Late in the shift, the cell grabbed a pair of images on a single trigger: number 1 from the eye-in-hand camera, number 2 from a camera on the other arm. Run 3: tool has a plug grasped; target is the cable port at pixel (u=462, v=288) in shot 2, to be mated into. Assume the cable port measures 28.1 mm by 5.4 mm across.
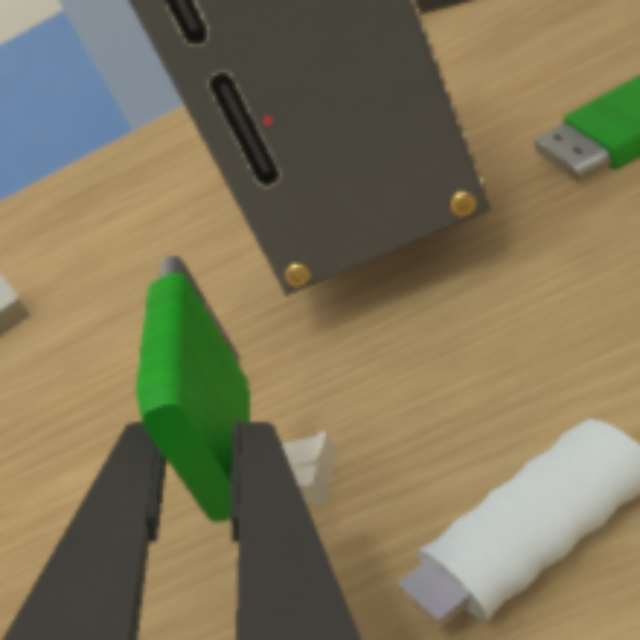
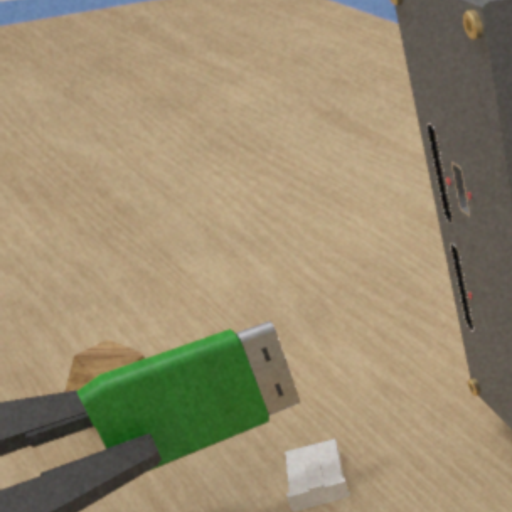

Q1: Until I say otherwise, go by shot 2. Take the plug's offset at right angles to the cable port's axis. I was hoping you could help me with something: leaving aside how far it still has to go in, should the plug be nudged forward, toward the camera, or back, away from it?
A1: forward

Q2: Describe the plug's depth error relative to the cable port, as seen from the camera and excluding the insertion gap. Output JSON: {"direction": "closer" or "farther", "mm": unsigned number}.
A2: {"direction": "farther", "mm": 19.6}

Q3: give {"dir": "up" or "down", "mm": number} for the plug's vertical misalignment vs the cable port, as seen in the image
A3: {"dir": "down", "mm": 3.1}

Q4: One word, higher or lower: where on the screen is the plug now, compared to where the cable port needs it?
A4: lower

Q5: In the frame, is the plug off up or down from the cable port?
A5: down
